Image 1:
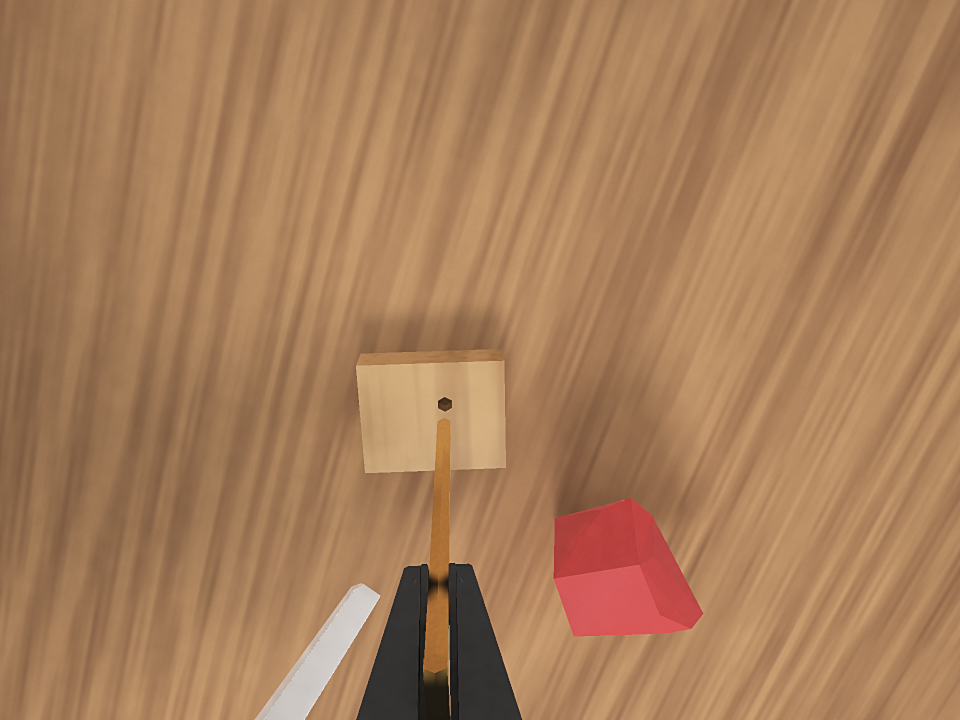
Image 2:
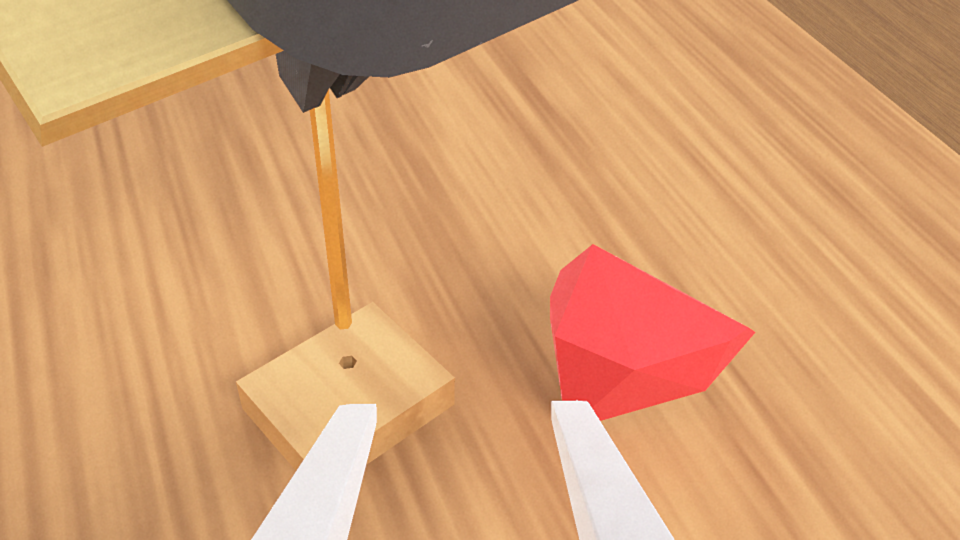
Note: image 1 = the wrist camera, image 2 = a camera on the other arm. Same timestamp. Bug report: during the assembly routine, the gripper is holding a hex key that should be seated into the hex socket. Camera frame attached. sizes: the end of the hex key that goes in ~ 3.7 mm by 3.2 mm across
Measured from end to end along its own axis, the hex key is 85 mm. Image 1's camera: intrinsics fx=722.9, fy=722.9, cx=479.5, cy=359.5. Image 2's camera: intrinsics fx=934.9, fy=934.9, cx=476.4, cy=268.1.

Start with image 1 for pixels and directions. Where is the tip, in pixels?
(444, 424)
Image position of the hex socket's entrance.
(444, 404)
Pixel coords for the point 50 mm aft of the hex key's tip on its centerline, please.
(440, 537)
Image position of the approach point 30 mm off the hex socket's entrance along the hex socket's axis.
(443, 455)
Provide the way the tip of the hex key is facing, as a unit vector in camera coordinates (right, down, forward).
[-0.03, -0.31, 0.95]
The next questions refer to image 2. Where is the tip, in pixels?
(343, 324)
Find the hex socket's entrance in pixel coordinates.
(347, 362)
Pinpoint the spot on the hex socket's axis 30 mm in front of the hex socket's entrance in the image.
(337, 268)
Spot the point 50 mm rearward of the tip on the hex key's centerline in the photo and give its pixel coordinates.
(323, 136)
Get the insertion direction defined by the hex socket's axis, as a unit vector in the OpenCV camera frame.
[-0.03, 0.71, 0.70]
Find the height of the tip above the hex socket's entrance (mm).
12.8 mm
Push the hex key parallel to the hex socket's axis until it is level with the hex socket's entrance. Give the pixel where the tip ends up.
(347, 362)
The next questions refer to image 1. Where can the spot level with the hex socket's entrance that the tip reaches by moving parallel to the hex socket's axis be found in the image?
(444, 404)
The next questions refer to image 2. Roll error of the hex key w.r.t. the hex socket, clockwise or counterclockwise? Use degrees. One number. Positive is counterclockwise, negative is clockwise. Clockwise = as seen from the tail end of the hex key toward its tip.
0
